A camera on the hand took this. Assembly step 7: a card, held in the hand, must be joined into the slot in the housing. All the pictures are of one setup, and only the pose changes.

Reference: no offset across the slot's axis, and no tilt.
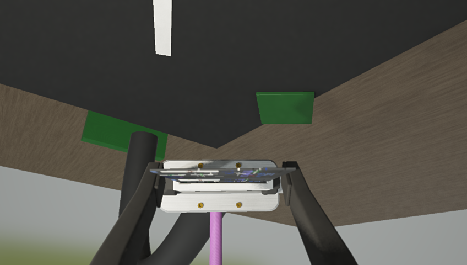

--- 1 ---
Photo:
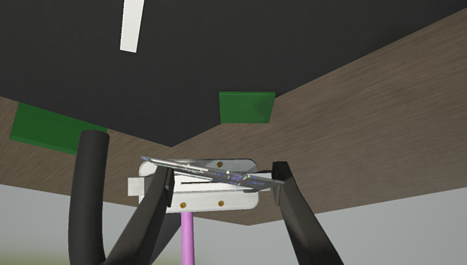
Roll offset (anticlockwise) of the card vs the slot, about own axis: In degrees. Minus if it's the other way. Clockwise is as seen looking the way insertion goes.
-12.6
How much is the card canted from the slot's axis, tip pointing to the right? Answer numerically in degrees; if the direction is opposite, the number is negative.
9.8
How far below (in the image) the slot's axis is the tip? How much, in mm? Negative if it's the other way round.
0
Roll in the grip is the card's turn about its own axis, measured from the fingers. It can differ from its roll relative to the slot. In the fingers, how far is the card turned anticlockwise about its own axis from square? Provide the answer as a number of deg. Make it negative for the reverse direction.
-10.9

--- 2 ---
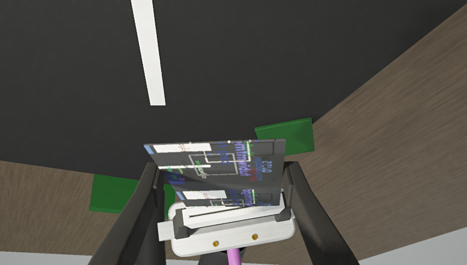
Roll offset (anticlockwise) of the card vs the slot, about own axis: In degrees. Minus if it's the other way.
-8.9
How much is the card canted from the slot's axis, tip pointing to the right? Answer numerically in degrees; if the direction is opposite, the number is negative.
3.5
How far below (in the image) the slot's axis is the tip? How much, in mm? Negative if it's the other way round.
0
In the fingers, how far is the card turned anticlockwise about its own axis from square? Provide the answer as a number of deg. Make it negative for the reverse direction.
-0.9

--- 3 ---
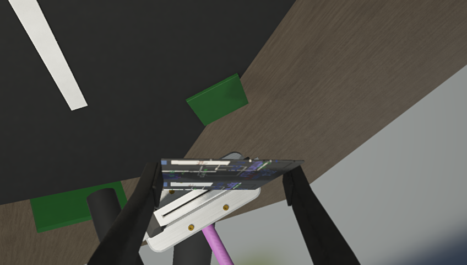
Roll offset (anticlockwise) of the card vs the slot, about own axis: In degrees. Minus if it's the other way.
-28.6
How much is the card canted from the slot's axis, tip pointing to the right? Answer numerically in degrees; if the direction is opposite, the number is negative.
-5.0
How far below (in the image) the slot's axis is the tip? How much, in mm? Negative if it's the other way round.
-2
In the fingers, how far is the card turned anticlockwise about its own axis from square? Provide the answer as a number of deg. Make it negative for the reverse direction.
0.4

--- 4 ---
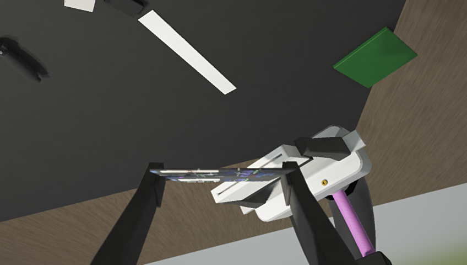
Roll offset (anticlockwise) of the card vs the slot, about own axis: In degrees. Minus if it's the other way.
-27.3
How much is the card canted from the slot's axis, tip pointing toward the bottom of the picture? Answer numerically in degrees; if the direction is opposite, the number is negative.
3.4
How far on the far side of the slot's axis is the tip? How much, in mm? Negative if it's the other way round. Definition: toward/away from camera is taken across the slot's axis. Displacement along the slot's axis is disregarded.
3
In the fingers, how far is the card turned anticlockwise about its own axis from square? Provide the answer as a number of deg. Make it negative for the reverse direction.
0.0

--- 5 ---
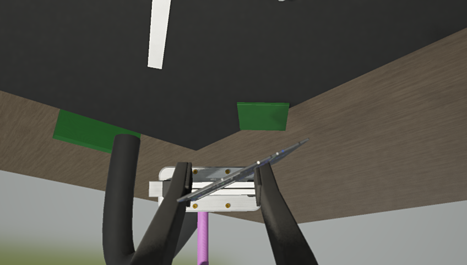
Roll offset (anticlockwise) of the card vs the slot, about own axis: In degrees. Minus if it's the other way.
24.5
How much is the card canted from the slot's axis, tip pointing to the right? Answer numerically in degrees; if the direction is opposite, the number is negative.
4.9
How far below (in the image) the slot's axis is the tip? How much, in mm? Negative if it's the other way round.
-3
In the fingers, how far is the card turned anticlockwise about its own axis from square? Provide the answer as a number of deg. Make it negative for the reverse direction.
24.5

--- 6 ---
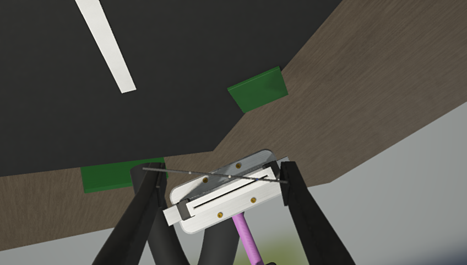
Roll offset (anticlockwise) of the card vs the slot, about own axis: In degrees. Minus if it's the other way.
-29.0
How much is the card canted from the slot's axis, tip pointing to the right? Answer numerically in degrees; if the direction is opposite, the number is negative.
2.6
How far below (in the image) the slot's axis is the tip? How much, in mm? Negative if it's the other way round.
-9
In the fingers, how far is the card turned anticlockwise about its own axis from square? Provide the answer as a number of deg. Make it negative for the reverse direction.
-6.0

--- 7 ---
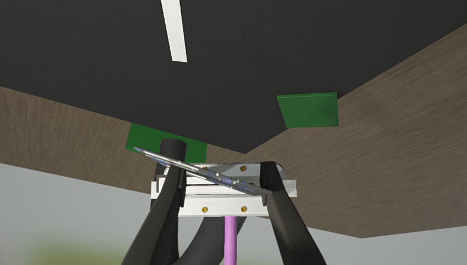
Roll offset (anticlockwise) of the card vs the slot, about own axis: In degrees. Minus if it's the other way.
-18.7
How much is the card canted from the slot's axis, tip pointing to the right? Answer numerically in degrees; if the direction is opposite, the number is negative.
-7.2
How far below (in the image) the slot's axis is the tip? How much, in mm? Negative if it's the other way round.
-2
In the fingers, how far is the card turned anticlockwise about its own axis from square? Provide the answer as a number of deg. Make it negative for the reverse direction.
-18.7
